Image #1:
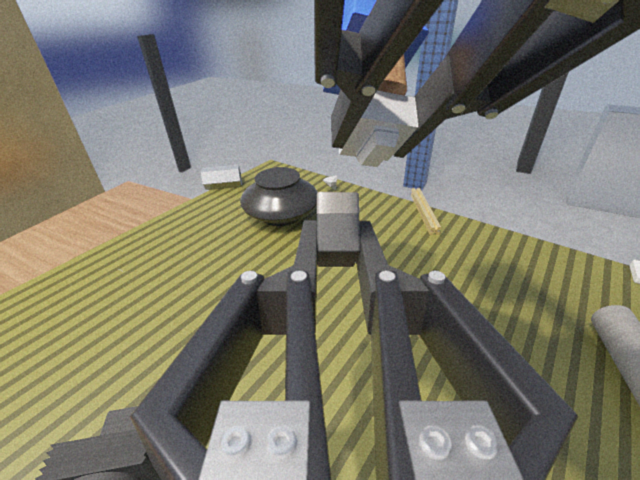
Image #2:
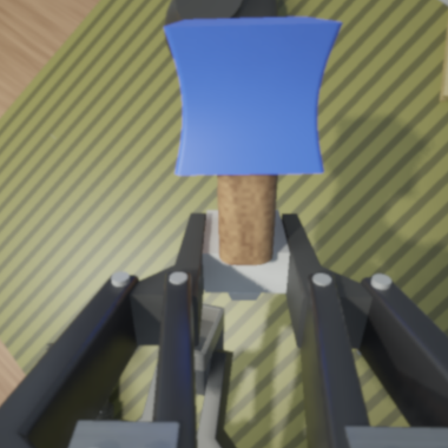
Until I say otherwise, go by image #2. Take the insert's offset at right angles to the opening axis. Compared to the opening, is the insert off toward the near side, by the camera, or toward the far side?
Toward the near side, 4.8 mm.
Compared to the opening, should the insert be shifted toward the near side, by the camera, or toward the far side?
Toward the far side, 4.8 mm.
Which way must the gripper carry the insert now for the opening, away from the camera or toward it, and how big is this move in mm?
Away from the camera, 4.8 mm.
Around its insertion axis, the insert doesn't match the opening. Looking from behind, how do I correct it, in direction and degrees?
Clockwise by 15°
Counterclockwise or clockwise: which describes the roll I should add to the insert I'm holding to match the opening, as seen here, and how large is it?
Clockwise, 15°.
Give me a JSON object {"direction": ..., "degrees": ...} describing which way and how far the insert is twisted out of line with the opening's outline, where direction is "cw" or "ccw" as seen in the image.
{"direction": "ccw", "degrees": 15}
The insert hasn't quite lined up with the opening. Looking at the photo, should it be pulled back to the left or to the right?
It should be pulled back to the left.
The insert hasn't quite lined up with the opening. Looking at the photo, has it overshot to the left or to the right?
It has overshot to the right.
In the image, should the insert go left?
Yes
